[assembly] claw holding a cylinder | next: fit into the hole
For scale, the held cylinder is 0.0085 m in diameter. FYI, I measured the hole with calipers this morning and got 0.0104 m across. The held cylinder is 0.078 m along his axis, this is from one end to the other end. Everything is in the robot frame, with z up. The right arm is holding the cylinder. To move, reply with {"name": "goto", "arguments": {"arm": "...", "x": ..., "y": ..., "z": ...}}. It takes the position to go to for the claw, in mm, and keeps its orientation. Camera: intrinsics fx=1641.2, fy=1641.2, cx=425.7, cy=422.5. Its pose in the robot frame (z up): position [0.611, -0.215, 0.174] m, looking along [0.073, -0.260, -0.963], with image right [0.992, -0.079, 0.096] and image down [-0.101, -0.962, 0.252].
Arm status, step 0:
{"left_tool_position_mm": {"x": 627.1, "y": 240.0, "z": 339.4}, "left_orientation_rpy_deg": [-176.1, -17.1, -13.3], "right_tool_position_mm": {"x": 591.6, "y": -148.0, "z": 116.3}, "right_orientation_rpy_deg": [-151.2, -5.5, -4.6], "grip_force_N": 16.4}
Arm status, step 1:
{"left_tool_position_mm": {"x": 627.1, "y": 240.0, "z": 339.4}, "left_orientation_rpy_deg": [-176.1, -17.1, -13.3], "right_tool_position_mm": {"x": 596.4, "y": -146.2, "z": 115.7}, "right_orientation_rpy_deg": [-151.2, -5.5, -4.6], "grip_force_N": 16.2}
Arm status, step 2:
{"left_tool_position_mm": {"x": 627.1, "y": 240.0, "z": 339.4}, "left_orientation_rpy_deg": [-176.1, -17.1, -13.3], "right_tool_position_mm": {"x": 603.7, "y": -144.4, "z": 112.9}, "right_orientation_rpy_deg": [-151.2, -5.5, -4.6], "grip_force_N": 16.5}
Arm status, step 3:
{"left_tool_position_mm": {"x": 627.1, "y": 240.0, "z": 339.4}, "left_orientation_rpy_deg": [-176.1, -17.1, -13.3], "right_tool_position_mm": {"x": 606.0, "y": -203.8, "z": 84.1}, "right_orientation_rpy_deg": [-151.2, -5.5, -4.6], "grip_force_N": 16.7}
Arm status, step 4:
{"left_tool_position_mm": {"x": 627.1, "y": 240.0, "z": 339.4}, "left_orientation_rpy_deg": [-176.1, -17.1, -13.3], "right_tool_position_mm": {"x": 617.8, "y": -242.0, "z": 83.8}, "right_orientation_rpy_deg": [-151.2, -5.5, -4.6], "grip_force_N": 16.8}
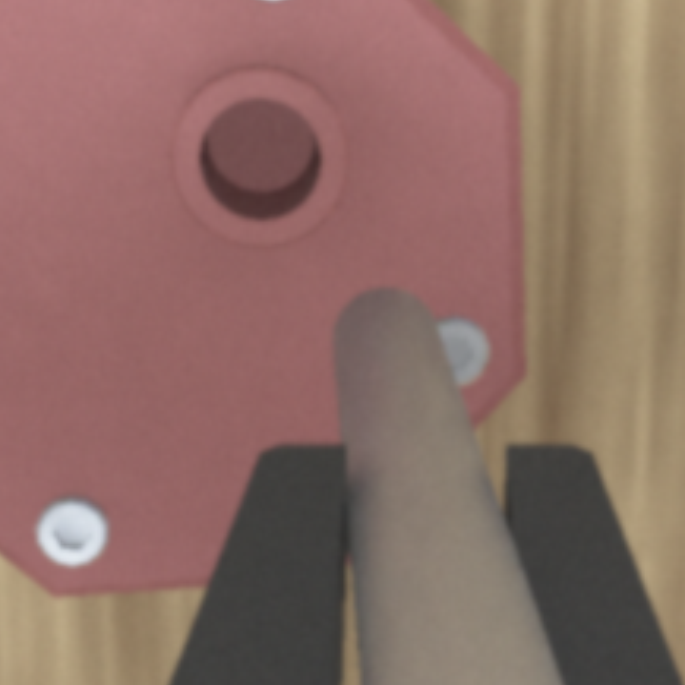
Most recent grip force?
16.8 N
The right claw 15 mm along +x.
{"name": "goto", "arguments": {"arm": "right", "x": 632.8, "y": -242.0, "z": 83.8}}
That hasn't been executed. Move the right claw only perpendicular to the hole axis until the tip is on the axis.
{"name": "goto", "arguments": {"arm": "right", "x": 609.2, "y": -228.2, "z": 83.8}}
